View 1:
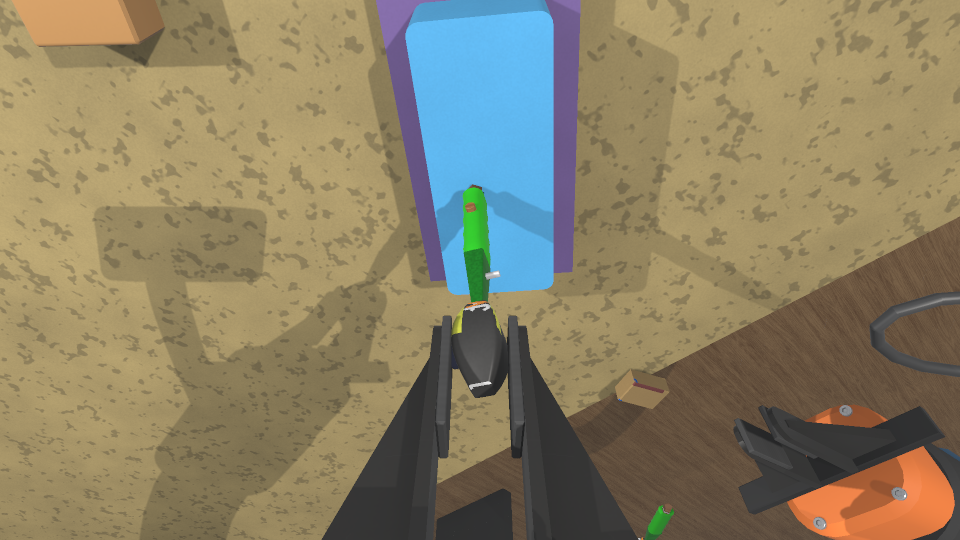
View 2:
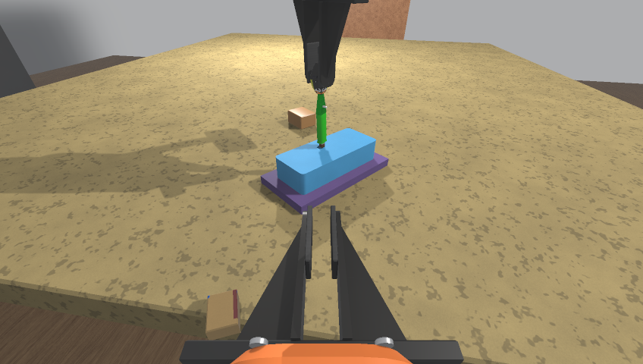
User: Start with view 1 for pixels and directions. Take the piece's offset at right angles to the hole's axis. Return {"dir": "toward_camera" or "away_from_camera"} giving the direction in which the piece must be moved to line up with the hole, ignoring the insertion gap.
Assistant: {"dir": "away_from_camera"}
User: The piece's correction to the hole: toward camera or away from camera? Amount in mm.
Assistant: Away from camera, 2.3 mm.
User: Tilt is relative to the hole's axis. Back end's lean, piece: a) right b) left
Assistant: a
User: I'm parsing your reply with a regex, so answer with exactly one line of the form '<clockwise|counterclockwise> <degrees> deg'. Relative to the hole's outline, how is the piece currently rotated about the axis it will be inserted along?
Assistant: counterclockwise 10 deg
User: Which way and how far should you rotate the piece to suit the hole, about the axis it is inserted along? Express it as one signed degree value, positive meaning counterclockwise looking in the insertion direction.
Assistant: -10°
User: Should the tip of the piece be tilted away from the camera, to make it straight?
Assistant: Yes
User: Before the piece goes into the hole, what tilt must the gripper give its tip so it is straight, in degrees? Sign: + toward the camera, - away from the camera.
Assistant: -4°
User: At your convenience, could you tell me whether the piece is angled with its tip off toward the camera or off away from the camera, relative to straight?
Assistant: Toward
